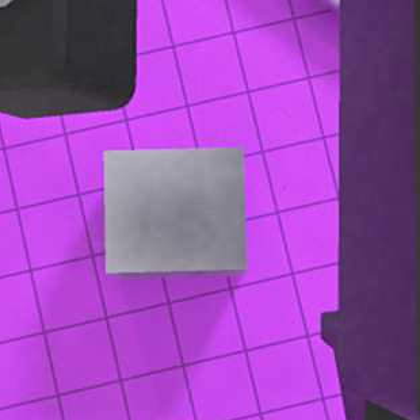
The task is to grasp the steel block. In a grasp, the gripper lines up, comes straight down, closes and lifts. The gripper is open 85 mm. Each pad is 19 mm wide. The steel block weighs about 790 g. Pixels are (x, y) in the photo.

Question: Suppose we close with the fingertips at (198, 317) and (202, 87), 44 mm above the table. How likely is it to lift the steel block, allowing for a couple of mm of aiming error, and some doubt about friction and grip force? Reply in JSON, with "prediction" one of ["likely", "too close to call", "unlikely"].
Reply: {"prediction": "too close to call"}
